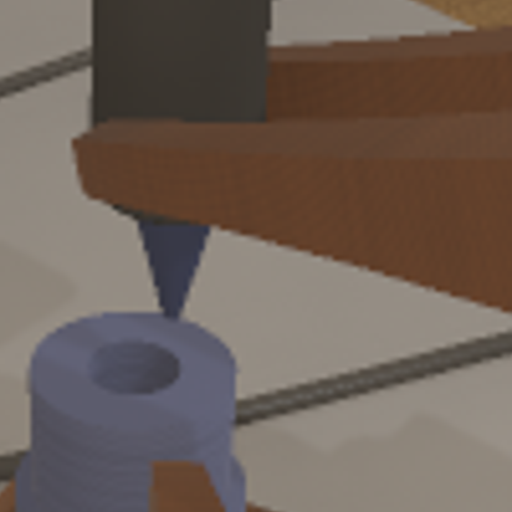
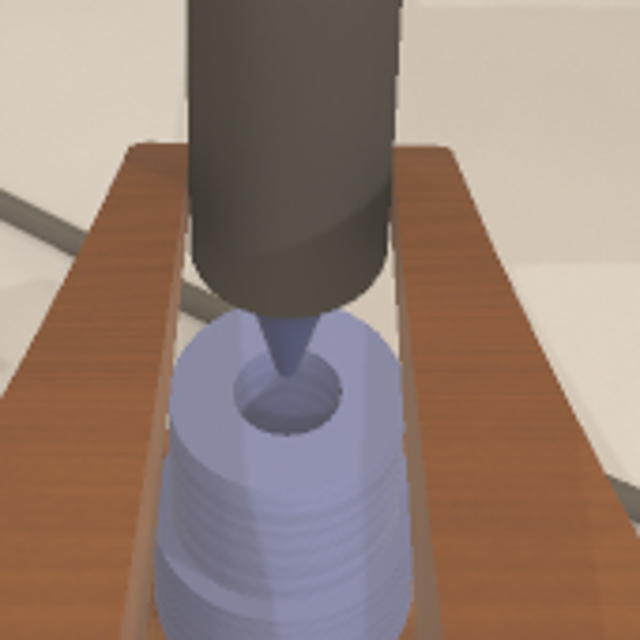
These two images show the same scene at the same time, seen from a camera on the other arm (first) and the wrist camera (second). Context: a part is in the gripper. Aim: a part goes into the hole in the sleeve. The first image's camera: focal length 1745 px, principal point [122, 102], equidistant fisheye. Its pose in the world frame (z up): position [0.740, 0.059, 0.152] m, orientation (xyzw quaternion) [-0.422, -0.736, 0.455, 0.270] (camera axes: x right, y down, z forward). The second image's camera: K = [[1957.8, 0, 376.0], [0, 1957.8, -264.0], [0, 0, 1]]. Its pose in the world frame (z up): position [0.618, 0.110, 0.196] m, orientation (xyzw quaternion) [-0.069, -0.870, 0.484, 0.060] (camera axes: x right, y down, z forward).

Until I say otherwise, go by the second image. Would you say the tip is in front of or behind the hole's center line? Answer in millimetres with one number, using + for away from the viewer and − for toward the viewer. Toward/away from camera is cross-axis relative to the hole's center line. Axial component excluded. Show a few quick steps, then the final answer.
The second image: tip at [287, 368], hole at [287, 390]
The first image: tip at [171, 315], hole at [133, 367]
Let g be the gap along the axis, d the offset away from the second image's camera, and s the offset to the right in the second image
s ≈ -0.1 mm
In the second image it looks 1.9 mm out along the axis: 0.64 g + 0.77 d = 1.9
In the first image it looks 4.1 mm across the axis (right is positive): -0.79 d + 0.61 s = 4.1
Solving: g = 9.3 mm, d = -5.3 mm
=> -5.3
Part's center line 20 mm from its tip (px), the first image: [176, 151]
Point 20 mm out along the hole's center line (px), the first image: [136, 213]
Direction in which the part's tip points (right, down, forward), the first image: [-0.01, 0.90, 0.44]
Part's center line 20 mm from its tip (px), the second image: [289, 215]
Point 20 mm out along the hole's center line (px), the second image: [290, 246]
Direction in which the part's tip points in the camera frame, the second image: [-0.04, 0.85, 0.52]
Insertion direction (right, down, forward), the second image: [-0.04, 0.85, 0.52]
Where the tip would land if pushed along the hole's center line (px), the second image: [285, 434]
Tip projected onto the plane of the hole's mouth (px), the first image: [169, 384]
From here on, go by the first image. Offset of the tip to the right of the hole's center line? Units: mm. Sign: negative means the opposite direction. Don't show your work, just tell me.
4.1
